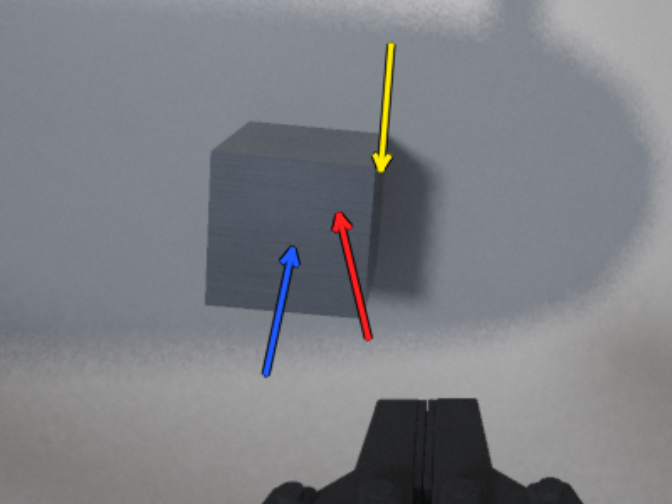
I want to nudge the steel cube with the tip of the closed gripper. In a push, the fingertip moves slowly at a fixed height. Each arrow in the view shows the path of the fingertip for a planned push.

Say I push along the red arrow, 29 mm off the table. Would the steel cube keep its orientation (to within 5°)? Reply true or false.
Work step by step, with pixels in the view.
The push goes from (368, 337) to (339, 215).
In the view, it goes mostly up.
The center of mass is at (302, 213).
The push's line passes right of the center of mass.
Pushing up, right of the center of mass, turns it counterclockwise.
Answer: false
